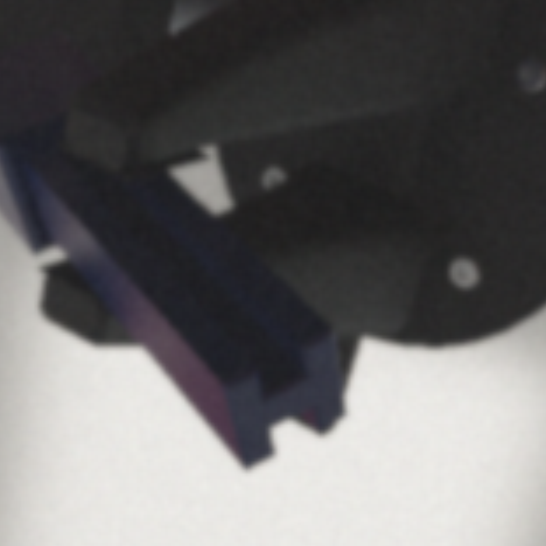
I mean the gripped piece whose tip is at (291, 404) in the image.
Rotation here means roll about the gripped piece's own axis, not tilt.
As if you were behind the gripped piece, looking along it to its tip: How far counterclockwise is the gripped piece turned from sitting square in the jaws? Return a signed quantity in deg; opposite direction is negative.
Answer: -25.1
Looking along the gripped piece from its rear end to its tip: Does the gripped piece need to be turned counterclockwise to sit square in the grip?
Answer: yes
